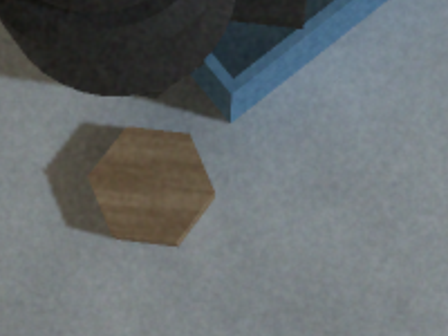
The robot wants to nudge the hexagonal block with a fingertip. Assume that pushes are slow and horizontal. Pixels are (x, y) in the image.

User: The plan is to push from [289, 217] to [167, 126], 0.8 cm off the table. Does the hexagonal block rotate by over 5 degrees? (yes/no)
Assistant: yes
